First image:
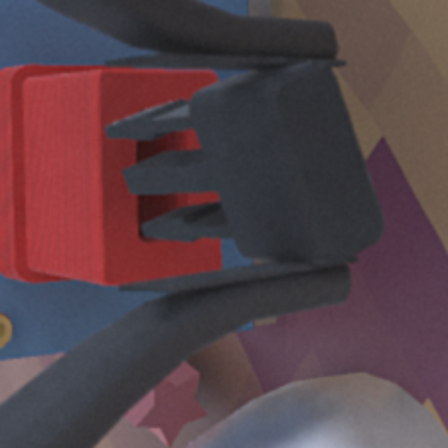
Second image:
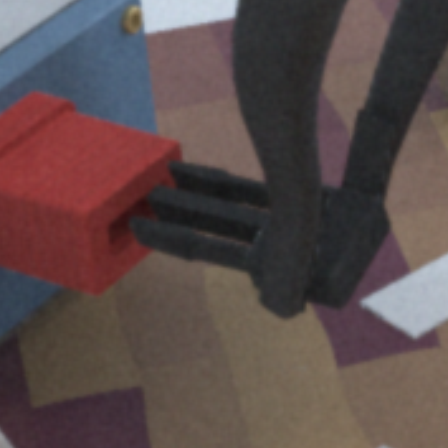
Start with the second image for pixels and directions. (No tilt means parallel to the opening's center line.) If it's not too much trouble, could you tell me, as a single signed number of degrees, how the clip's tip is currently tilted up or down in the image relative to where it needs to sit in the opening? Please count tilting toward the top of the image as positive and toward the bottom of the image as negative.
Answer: -2°

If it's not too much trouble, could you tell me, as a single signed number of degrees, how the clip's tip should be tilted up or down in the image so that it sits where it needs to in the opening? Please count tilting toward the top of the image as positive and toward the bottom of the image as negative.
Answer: +2°

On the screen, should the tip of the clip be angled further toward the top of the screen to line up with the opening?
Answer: Yes

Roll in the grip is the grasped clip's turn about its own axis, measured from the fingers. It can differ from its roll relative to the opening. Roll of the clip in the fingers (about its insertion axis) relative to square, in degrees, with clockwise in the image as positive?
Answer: -19°

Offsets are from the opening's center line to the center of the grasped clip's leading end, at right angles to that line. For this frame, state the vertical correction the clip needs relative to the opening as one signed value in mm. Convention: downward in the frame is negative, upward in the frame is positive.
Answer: -3.9 mm

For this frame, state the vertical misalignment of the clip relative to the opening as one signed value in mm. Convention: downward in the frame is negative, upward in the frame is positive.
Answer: +3.9 mm

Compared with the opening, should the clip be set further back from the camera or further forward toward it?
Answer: Further back

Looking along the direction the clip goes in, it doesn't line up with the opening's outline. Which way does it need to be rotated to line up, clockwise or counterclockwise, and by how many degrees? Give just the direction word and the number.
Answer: clockwise 20

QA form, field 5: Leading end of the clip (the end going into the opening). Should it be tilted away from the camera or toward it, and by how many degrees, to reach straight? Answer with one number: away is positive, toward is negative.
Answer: 2°

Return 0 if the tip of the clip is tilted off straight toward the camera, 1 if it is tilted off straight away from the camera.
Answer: 0
